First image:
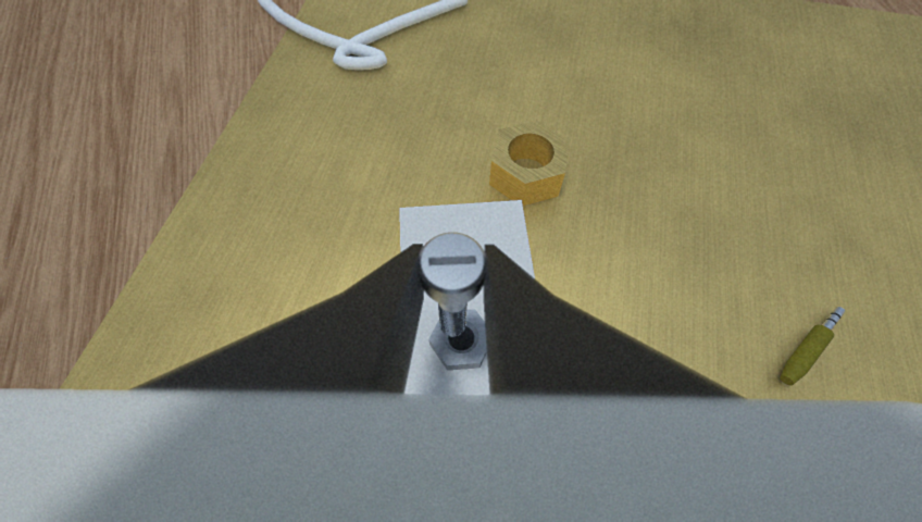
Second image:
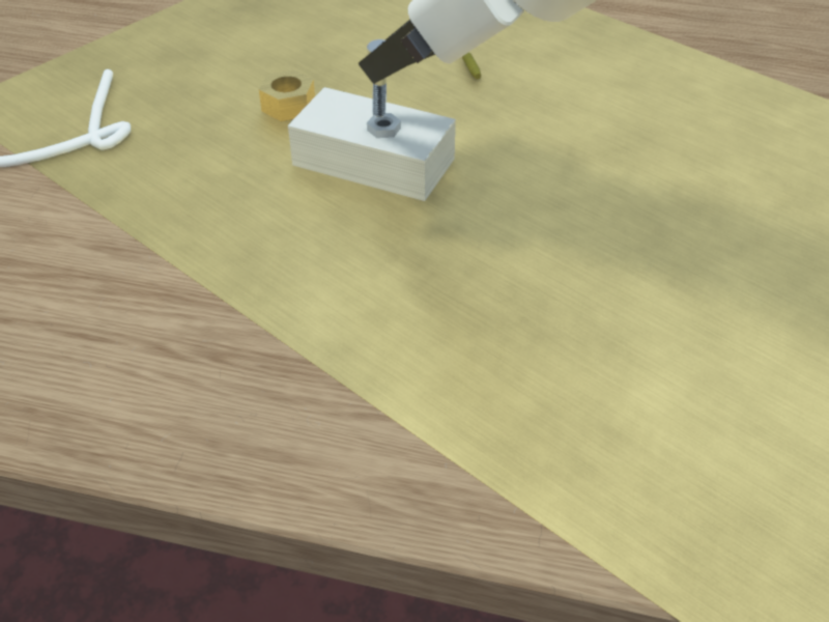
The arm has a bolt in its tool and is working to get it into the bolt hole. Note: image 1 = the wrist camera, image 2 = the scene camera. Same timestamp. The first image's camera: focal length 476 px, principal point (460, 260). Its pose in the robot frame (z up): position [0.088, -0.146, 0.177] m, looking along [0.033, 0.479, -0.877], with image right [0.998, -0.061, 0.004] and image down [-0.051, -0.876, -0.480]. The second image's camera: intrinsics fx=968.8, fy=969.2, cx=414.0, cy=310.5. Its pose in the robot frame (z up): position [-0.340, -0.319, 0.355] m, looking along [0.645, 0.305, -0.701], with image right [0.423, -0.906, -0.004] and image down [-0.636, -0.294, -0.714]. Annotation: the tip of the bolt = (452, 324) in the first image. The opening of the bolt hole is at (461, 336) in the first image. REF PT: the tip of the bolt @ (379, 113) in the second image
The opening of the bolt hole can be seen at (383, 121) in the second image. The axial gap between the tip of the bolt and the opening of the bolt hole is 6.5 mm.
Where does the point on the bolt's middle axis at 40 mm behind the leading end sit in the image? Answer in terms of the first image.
(452, 268)
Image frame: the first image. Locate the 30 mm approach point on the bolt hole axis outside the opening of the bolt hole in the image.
(462, 296)
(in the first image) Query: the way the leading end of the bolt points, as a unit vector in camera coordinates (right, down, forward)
[-0.01, 0.44, 0.90]
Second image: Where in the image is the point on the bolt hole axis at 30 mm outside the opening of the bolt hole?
(382, 76)
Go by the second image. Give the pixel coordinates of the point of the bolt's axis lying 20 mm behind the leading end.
(379, 84)
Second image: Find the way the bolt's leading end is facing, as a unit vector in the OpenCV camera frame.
[-0.04, 0.70, 0.71]
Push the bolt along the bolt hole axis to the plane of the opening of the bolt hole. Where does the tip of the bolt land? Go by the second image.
(379, 123)
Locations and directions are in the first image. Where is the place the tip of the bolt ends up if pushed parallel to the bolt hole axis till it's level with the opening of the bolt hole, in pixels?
(453, 332)
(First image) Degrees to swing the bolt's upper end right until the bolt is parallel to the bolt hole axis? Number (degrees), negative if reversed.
-0.5
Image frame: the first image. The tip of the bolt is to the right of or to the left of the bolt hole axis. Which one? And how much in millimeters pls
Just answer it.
Left, 2.6 mm
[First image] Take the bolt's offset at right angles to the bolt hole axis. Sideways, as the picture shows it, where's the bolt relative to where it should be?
Too far left
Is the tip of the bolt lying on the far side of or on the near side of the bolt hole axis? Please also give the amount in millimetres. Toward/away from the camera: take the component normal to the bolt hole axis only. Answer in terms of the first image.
Far side, 1.5 mm
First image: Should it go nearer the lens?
Yes
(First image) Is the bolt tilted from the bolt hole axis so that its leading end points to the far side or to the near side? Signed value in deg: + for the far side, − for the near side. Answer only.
2.9
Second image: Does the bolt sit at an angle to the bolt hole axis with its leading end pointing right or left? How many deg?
Left, 2.7°
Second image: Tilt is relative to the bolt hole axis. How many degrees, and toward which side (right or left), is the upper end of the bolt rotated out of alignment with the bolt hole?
2.7° to the right
